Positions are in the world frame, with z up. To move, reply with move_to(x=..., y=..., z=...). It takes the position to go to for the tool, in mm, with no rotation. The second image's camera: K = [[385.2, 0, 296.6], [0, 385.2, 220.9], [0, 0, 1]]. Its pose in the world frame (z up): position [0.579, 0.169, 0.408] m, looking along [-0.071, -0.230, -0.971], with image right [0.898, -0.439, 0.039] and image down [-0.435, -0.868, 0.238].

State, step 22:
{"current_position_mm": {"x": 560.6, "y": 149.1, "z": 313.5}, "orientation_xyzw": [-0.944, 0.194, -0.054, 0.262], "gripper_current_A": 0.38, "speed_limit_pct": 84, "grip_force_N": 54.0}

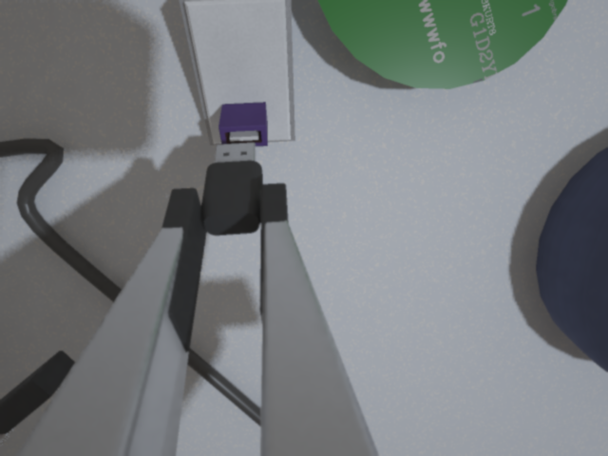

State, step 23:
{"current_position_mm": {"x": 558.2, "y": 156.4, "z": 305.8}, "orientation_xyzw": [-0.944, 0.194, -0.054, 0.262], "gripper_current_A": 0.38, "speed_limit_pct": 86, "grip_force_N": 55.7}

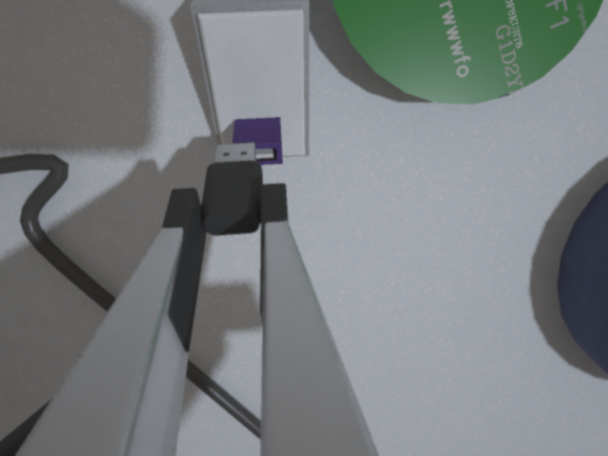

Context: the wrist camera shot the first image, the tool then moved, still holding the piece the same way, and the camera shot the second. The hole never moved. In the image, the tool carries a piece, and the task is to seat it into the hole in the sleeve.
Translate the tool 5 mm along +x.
move_to(x=563.2, y=156.4, z=305.8)

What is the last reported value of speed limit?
86%

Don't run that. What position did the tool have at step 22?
{"x": 560.6, "y": 149.1, "z": 313.5}
